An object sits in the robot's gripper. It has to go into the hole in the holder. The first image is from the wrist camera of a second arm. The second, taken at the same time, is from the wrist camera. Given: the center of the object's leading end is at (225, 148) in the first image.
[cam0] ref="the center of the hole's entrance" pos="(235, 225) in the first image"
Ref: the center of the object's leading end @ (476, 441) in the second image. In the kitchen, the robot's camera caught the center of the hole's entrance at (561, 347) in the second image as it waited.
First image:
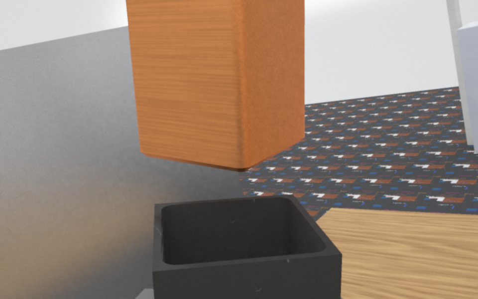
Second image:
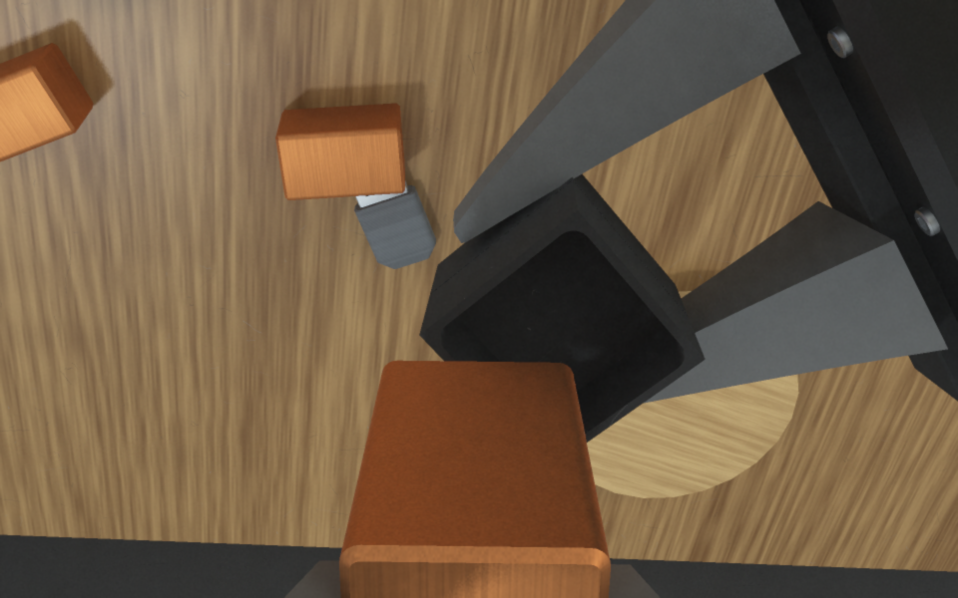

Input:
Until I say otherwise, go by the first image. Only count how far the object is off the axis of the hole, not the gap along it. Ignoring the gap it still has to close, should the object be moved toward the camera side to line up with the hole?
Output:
Yes
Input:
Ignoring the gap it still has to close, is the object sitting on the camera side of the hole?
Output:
No
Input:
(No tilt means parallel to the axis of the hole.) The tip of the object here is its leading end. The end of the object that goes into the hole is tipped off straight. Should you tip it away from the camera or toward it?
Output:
toward
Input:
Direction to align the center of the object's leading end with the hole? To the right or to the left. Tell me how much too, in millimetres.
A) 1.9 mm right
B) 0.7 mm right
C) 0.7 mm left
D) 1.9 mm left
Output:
A
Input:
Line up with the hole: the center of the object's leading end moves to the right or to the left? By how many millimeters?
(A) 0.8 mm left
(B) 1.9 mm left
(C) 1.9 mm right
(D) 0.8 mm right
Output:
C
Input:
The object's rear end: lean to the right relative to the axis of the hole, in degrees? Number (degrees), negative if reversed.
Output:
-1
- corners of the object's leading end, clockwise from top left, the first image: (143, 155), (212, 130), (301, 140), (243, 172)
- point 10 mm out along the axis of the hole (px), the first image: (234, 178)
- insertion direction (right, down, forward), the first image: [0.02, 0.97, 0.24]
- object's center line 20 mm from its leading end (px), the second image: (475, 515)
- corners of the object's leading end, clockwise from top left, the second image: (390, 364), (565, 366), (557, 514), (393, 512)
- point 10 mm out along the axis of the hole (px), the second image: (563, 374)
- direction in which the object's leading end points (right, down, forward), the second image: [0.00, -0.36, 0.93]
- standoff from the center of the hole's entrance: 12.2 mm
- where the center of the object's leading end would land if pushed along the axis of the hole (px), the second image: (480, 405)
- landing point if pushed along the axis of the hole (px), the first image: (226, 197)
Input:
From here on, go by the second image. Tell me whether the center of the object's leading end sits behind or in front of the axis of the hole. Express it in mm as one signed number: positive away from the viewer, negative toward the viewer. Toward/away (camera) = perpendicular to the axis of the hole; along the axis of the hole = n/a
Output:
11.0
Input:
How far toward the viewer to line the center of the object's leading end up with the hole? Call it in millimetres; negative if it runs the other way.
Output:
11.0
